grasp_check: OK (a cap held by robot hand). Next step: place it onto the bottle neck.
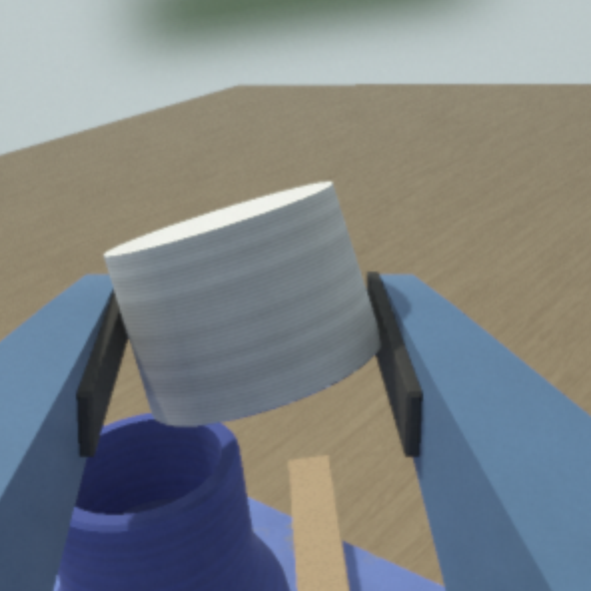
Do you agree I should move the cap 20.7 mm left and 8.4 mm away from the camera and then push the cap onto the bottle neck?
No. Swing the cap's back end 8° right and 13° toward the camera, pivoting on its leading end. Then make that move, and guide it straight on.
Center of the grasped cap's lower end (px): (267, 374)
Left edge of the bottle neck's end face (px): (45, 482)
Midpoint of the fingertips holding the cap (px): (249, 296)
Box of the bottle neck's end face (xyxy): [45, 411, 234, 524]
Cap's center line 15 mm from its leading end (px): (236, 275)
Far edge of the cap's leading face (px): (257, 349)
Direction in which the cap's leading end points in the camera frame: [0.30, 0.95, -0.04]
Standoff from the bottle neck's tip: 14.5 mm
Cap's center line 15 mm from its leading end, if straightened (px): (252, 277)
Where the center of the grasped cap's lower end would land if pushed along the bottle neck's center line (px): (280, 464)
